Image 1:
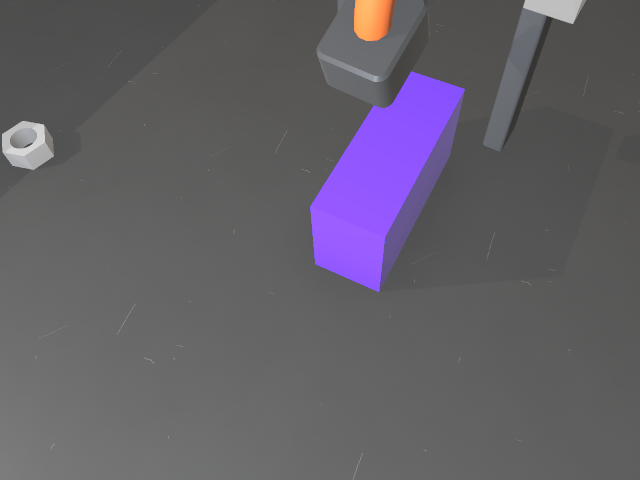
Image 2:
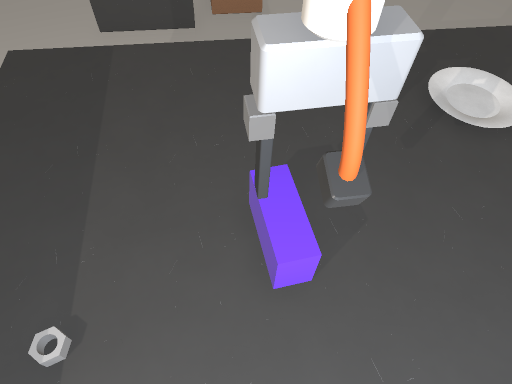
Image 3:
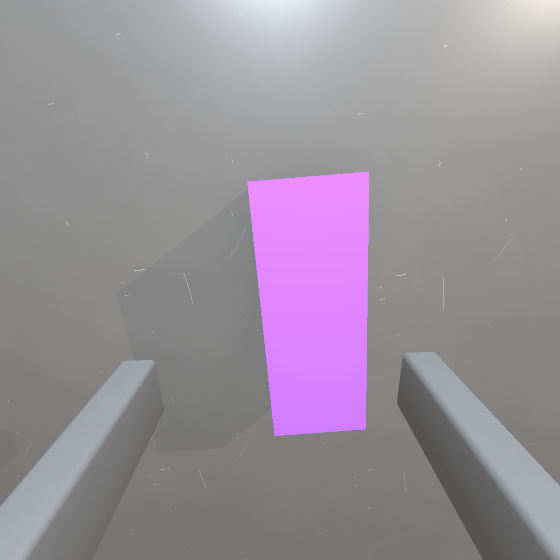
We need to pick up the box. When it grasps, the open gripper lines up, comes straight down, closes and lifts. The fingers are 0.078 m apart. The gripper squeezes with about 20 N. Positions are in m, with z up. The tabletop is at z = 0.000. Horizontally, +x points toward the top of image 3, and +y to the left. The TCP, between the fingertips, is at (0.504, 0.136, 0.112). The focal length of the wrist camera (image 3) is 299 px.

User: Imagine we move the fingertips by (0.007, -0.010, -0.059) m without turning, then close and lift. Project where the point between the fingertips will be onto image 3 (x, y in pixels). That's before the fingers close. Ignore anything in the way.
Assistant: (297, 297)

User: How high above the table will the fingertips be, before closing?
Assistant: 0.053 m

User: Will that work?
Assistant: Yes

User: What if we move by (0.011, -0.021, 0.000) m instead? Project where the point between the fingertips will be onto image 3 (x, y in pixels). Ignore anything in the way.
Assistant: (344, 350)

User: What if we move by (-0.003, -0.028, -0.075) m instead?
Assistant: (326, 301)

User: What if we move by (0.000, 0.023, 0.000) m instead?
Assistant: (211, 381)
